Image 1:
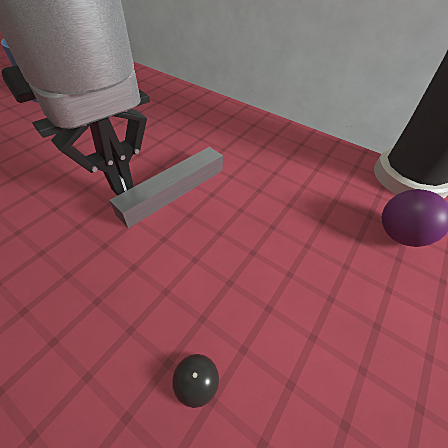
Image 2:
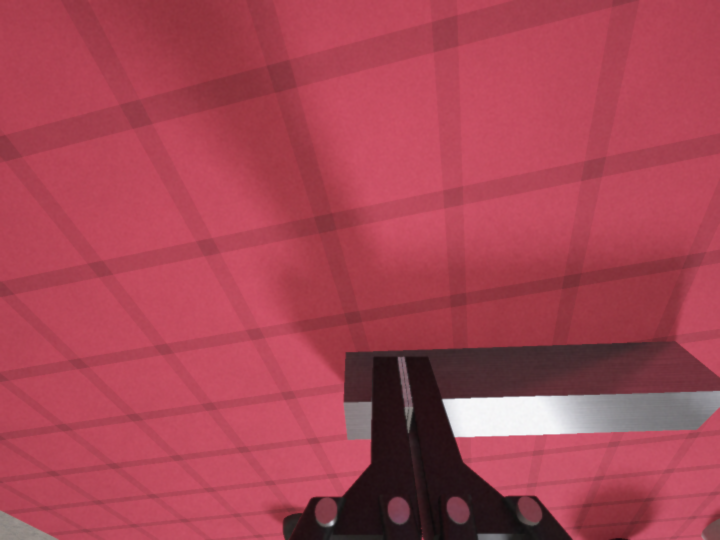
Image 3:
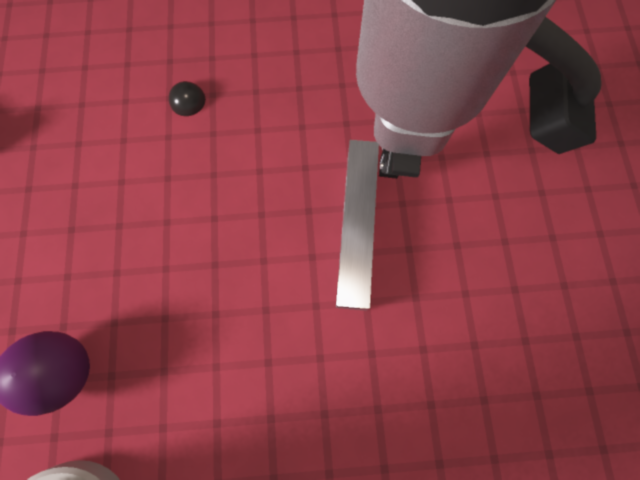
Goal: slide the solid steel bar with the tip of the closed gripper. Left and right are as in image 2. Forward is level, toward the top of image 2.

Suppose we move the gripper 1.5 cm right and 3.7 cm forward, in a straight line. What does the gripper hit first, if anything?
Nothing
